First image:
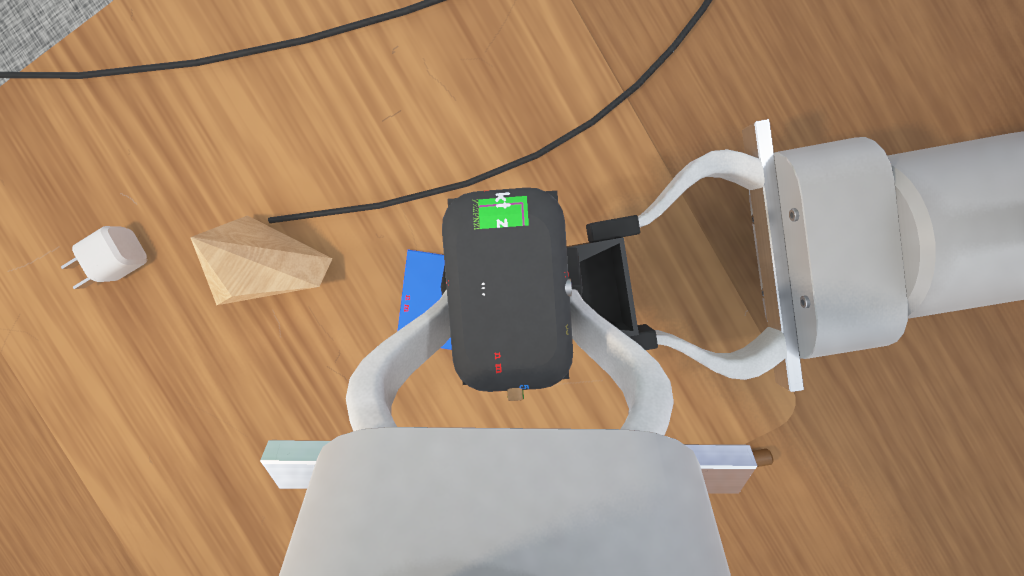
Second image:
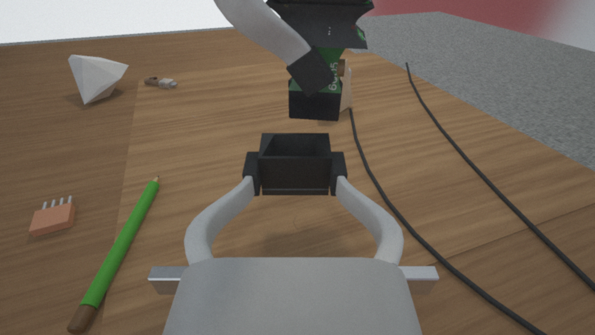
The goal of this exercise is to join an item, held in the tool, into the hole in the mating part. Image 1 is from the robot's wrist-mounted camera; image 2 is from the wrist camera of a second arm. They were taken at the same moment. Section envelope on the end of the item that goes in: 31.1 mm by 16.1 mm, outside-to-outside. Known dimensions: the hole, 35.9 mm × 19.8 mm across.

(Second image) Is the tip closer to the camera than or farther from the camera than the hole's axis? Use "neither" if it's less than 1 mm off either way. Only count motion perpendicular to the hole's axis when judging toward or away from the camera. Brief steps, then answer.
Tip at (314, 113), hole at (295, 145)
Gap along the axis ≈ 0.4 mm
Pushed straight in, it lands at (314, 114)
Its miss has a component of 30.9 px farther from the camera
Scale that way ≈ 0.94 px/mm
Offset = 30.9 / 0.94 = 32.9 mm
Answer: Farther
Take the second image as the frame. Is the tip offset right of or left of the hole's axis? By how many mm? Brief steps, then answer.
Tip at (314, 113), hole at (295, 145)
Gap along the axis ≈ 0.4 mm
Pushed straight in, it lands at (314, 114)
Its miss has a component of 18.4 px right
Scale that way ≈ 1.65 px/mm
Offset = 18.4 / 1.65 = 11.2 mm
Answer: Right, 11.2 mm
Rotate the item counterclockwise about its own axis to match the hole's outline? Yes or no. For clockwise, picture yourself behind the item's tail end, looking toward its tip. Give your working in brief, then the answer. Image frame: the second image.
Across its tip, its midline runs from (292, 112) to (336, 115)
Matched to the hole, that would run from (292, 113) to (336, 113)
So it's rolled about 6° clockwise
Answer: Yes
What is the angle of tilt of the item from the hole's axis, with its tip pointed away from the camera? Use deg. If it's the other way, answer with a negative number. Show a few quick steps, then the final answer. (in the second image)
Tip at (314, 113)
50 mm back along its center line: (318, 30)
If it were straight, that would be at (317, 31)
The difference has a component of 0.7 px farther from the camera
At about 0.61 px/mm, that's 0.7 / 0.61 = 1.1 mm
Its tail end leans asin(1.1 / 50) = 1° that way, so its tip points closer to the camera
Answer: -1
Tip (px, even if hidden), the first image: (517, 276)
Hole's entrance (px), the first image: (602, 291)
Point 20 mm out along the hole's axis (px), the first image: (610, 296)
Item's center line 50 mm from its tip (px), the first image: (511, 285)
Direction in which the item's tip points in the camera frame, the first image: [0.04, -0.09, 1.00]
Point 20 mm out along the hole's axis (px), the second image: (294, 114)
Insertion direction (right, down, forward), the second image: [0.00, 0.74, 0.68]
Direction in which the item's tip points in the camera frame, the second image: [-0.01, 0.75, 0.66]
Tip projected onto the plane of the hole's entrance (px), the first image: (517, 276)
